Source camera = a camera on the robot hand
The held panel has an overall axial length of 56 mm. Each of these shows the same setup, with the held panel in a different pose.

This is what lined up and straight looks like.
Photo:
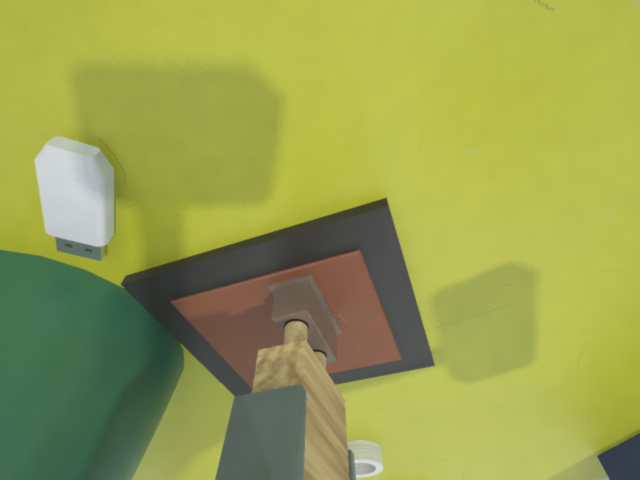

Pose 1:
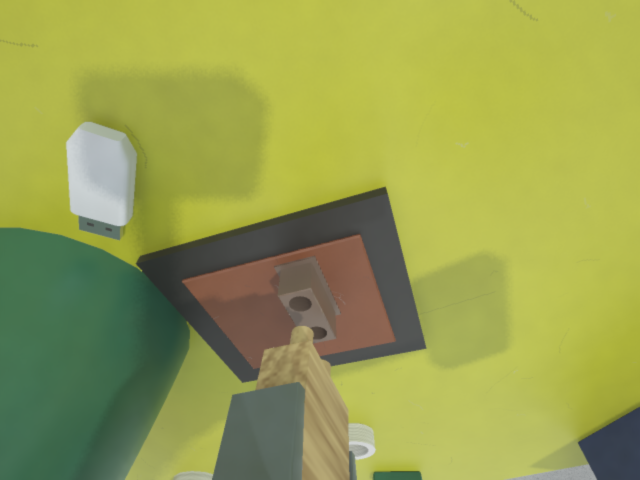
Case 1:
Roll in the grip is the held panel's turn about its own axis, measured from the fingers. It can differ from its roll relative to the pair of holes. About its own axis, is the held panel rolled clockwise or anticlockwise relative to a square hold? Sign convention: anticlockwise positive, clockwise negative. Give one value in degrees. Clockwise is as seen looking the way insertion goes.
0.1
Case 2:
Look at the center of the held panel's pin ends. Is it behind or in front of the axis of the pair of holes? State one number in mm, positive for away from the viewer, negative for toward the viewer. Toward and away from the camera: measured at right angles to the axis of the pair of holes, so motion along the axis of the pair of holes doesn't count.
1.8
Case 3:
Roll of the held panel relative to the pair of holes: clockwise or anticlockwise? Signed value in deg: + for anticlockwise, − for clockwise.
1.5
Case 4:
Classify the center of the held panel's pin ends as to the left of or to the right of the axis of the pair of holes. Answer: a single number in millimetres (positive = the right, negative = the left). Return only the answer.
1.5
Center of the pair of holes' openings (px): (308, 319)
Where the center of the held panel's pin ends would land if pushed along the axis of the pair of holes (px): (312, 322)
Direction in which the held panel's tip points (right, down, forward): [0.05, -0.56, 0.83]

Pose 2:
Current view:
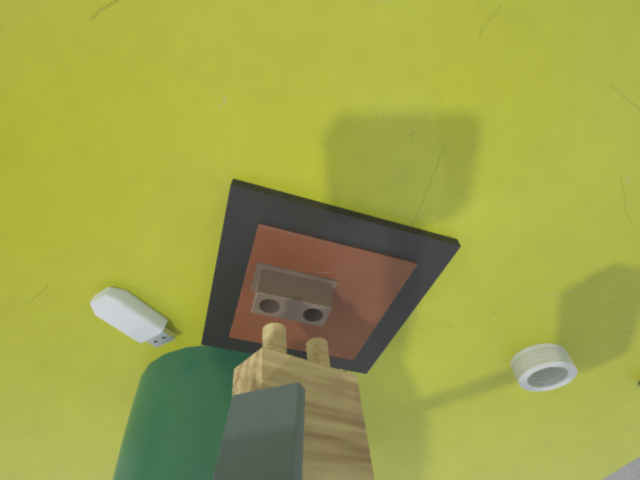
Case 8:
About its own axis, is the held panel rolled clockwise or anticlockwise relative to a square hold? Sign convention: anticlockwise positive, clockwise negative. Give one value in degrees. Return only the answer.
30.3
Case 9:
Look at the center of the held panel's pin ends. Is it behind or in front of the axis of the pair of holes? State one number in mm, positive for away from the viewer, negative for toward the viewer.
-11.7
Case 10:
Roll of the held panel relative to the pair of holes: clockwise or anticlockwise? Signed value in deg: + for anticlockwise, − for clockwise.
-22.1
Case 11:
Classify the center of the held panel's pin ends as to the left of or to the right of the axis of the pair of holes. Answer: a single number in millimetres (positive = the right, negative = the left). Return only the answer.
2.5
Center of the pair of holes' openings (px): (291, 310)
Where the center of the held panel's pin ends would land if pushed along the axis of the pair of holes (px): (298, 291)
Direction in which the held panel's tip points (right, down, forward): [-0.10, -0.71, 0.70]

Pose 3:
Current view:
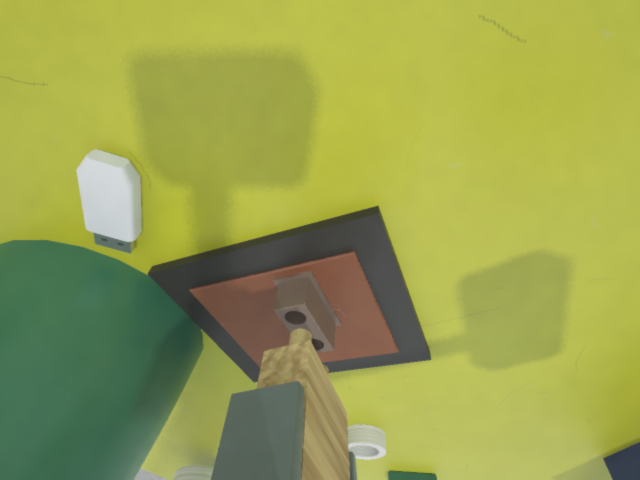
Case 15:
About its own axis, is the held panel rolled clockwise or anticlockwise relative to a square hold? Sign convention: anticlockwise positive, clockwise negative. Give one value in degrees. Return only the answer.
-0.6
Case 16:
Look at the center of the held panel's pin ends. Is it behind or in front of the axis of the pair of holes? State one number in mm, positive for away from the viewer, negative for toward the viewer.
-4.2
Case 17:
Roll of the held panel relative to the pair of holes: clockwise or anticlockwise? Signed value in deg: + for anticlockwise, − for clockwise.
-1.8
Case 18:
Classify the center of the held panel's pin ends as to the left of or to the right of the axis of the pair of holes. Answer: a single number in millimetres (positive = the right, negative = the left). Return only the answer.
2.9
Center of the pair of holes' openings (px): (305, 331)
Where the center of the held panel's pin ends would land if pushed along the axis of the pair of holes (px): (313, 326)
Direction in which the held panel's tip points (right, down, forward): [0.02, -0.51, 0.86]

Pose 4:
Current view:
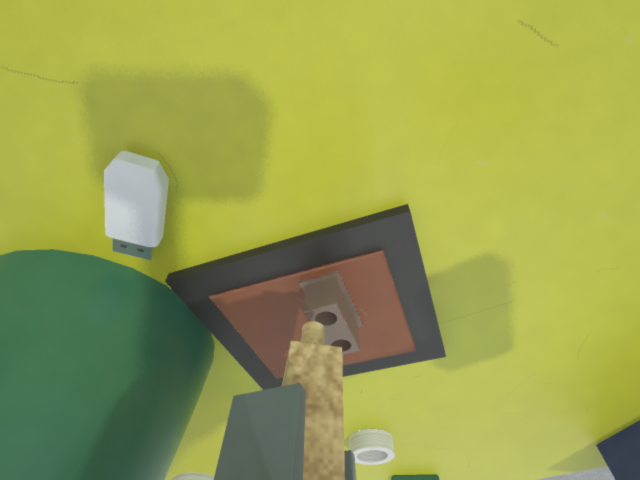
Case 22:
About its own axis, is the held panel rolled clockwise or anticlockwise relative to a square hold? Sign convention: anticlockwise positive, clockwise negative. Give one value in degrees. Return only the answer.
-29.9
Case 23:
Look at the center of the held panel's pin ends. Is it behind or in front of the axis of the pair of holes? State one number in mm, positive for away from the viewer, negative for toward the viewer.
-8.9
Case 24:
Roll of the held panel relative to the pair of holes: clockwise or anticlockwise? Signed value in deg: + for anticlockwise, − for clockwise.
-29.9
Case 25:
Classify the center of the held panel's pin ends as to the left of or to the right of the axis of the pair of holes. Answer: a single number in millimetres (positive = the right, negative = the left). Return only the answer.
-9.3
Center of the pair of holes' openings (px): (333, 332)
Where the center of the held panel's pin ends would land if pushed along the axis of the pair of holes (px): (310, 318)
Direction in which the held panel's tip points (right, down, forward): [0.03, -0.62, 0.78]

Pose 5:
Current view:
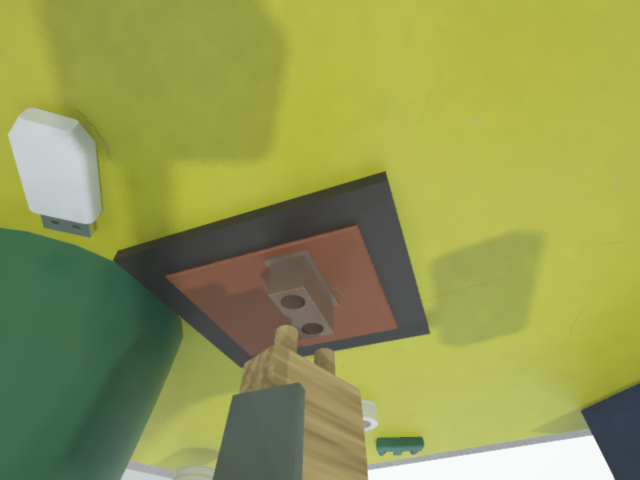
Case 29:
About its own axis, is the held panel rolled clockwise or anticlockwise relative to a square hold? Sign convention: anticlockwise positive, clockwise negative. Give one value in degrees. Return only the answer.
24.4
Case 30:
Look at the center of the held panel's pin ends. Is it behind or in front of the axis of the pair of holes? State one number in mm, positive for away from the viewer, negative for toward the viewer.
6.2
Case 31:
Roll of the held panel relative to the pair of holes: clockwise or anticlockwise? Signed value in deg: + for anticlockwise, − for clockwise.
24.4
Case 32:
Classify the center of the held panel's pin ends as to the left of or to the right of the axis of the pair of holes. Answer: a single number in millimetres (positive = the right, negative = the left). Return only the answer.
1.3
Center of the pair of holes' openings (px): (303, 316)
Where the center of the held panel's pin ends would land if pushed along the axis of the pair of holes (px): (306, 325)
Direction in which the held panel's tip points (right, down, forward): [0.00, -0.63, 0.78]

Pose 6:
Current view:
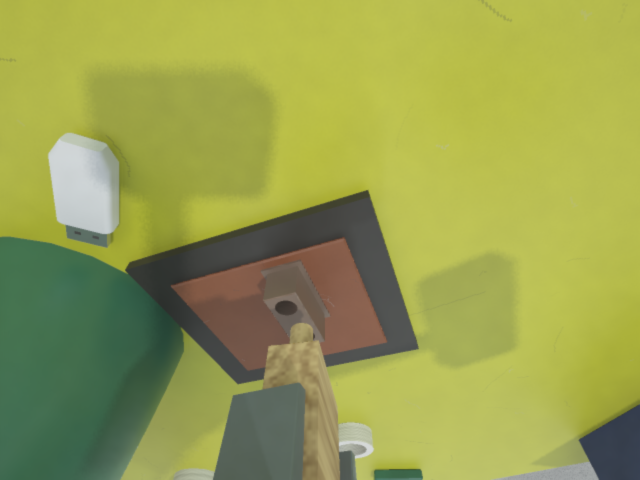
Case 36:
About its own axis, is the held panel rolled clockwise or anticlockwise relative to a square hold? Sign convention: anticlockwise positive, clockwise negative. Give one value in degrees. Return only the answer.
-9.8
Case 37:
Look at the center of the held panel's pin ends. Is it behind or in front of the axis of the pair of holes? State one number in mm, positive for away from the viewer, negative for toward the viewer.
-2.0
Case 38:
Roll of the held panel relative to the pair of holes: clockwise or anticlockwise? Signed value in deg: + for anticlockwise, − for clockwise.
-9.8
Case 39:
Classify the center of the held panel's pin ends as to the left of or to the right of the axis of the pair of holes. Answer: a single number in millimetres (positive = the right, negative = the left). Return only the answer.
4.8
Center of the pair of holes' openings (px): (295, 322)
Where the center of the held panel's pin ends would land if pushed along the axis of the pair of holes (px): (308, 320)
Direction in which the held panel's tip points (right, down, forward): [0.00, -0.59, 0.81]
